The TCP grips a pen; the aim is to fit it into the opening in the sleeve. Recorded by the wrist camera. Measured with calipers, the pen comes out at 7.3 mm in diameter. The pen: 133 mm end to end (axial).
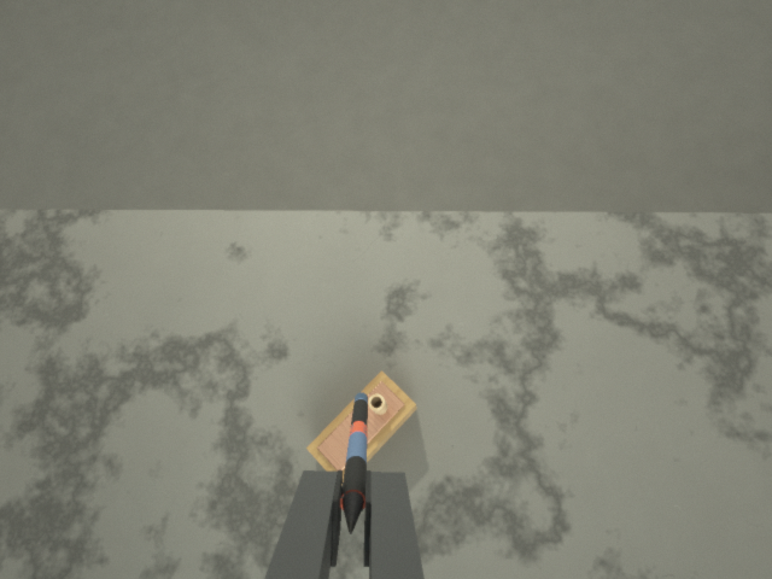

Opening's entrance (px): [376, 402]
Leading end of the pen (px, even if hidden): [361, 398]
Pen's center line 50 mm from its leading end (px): [358, 427]
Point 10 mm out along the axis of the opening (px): [375, 400]
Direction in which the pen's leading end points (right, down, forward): [-0.03, -0.01, 1.00]
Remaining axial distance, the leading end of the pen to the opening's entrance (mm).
Hard to tell when looking along the axis: about 81 to 116 mm. A side view would help.
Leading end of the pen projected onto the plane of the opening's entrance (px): [376, 413]
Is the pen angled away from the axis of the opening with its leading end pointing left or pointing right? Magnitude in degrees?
Left, 6 deg
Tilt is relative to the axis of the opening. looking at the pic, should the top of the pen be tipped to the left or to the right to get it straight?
left
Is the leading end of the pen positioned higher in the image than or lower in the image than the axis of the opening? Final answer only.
Lower
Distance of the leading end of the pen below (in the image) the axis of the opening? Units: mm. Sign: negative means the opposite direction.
+7.7
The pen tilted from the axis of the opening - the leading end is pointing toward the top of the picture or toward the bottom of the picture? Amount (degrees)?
Up, 21 deg
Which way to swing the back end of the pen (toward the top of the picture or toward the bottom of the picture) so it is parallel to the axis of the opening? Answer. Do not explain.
Up
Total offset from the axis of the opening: 7.7 mm
